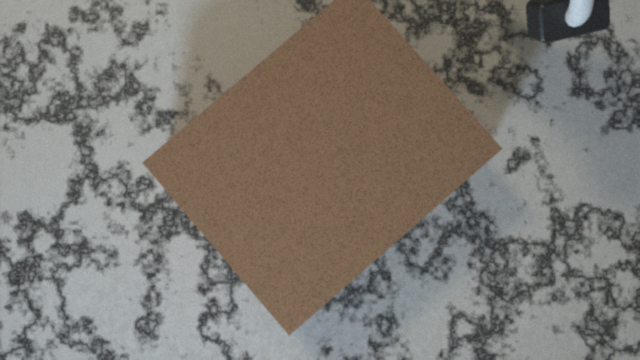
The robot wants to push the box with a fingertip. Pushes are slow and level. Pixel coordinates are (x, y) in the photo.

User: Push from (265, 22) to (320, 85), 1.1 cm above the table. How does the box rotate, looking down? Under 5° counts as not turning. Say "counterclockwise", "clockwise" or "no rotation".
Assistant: clockwise
